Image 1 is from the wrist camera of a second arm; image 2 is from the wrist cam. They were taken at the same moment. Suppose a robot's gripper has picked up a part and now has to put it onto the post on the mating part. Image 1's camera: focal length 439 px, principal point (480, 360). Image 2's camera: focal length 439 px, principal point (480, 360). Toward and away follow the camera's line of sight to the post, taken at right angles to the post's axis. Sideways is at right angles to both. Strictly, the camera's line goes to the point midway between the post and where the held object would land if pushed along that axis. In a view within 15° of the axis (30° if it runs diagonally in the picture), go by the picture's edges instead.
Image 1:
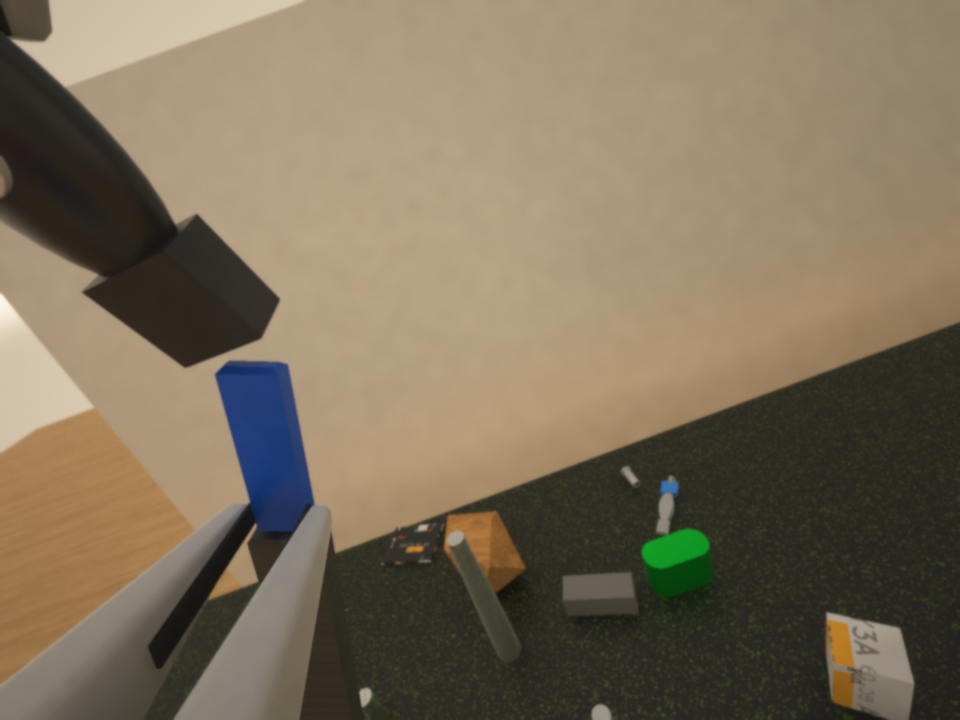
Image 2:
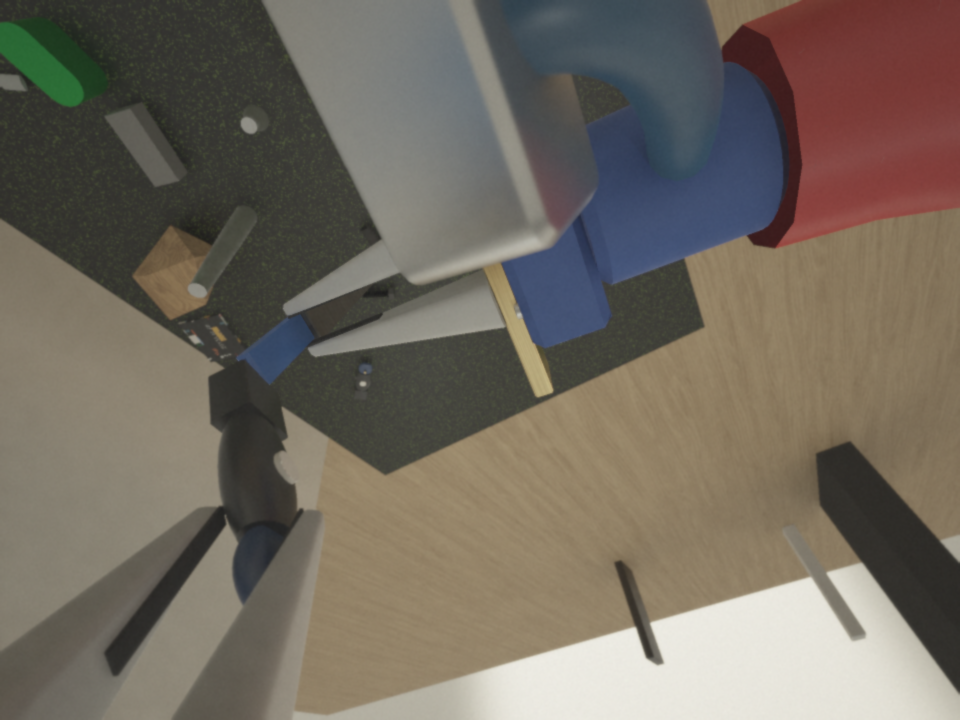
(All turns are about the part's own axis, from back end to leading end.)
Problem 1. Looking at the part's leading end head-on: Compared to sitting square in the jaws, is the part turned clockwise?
Yes

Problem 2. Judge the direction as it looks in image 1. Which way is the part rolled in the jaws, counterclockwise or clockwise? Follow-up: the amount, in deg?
Counterclockwise, 18.8°

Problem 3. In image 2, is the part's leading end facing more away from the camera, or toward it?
Away

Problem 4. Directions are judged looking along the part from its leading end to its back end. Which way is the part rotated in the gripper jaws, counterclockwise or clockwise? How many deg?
Clockwise, 18.8°

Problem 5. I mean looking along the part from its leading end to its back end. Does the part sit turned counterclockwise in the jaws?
No
